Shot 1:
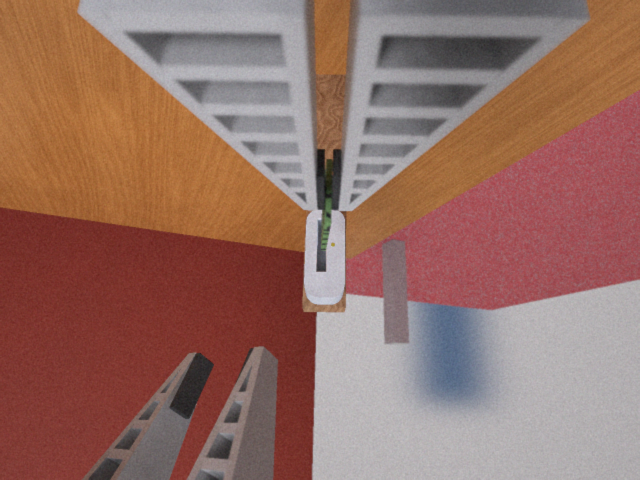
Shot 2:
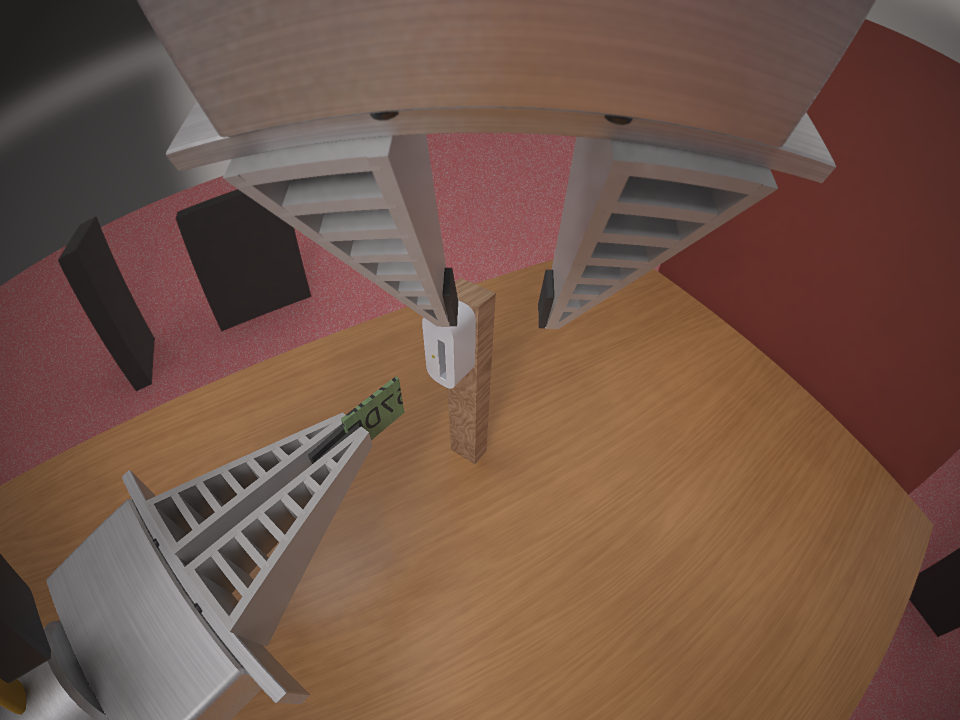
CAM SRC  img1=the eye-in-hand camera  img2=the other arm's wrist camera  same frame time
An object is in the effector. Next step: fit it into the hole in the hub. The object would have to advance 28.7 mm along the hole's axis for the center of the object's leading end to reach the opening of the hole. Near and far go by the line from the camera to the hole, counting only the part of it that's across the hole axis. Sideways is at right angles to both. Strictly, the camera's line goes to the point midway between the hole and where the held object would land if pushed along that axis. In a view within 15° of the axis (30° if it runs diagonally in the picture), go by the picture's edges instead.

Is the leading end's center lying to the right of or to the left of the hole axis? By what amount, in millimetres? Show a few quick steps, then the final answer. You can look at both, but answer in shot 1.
Leading end at (324, 223), hole at (321, 244)
Gap along the axis ≈ 28.7 mm
Pushed straight in, it lands at (324, 245)
Its miss has a component of 2.3 px to the right
Scale that way ≈ 2.09 px/mm
Offset = 2.3 / 2.09 = 1.1 mm
Final answer: 1.1 mm right
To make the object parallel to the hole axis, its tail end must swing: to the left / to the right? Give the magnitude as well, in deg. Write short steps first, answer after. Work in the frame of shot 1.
Leading end at (324, 223)
30 mm back along its center line: (328, 192)
If it were straight, that would be at (323, 190)
The difference has a component of 4.5 px to the right
At about 2.9 px/mm, that's 4.5 / 2.9 = 1.6 mm
Its tail end leans asin(1.6 / 30) = 3° that way, so its leading end points to the left
Final answer: 3° left
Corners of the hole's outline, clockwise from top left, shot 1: (317, 219), (326, 219), (325, 271), (316, 271)
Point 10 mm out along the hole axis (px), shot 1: (321, 237)
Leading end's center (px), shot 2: (400, 395)
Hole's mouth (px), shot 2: (441, 360)
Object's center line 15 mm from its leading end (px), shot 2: (376, 414)
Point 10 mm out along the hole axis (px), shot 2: (428, 372)
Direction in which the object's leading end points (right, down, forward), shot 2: [0.61, -0.53, 0.59]
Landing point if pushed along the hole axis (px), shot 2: (440, 359)
